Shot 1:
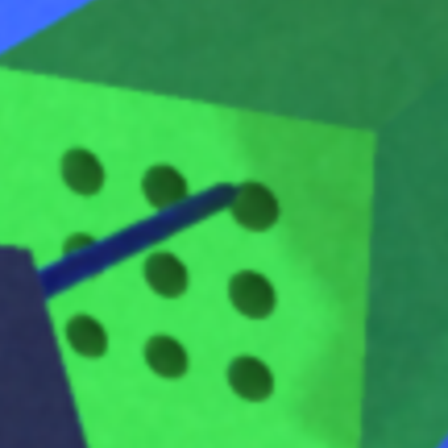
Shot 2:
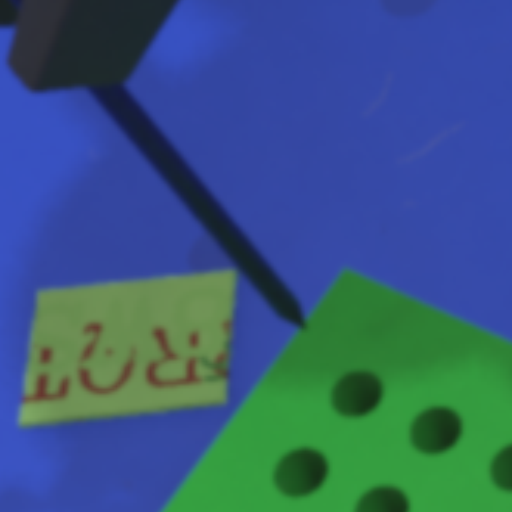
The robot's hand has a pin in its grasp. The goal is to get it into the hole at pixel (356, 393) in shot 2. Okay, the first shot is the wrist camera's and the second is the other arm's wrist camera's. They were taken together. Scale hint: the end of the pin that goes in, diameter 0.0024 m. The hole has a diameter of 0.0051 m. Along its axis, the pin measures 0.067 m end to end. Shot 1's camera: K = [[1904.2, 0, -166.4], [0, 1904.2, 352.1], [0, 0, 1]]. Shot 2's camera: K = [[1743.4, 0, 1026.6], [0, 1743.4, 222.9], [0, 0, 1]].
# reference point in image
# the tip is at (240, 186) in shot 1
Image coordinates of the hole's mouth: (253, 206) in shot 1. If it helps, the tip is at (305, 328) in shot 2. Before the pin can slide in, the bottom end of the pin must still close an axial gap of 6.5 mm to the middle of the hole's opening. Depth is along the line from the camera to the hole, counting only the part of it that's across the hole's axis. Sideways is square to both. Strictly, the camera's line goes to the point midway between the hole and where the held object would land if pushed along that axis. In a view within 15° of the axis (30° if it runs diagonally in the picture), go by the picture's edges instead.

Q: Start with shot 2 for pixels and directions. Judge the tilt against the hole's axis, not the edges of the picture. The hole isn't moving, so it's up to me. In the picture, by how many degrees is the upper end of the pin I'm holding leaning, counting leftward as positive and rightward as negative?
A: 3°

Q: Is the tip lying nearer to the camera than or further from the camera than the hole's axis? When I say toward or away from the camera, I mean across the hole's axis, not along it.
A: Further

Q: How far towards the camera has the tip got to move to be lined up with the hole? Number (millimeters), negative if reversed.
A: 5

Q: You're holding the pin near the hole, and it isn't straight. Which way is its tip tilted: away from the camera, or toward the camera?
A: toward

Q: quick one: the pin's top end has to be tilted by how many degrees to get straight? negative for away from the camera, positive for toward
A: +9°

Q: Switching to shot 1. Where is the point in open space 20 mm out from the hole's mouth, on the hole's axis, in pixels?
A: (144, 295)

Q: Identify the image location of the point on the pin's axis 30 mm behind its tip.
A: (66, 272)

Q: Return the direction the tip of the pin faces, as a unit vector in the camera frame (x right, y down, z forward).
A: [0.59, -0.28, 0.75]

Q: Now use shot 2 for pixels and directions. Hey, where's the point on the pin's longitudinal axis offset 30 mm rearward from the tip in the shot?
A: (145, 135)

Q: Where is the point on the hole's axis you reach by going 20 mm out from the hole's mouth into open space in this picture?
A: (291, 298)

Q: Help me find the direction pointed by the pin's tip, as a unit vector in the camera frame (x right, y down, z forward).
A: [0.10, 0.57, 0.81]

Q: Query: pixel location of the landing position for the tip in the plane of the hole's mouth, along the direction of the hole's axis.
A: (325, 358)

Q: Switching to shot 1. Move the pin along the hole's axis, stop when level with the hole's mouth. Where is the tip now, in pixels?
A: (273, 159)
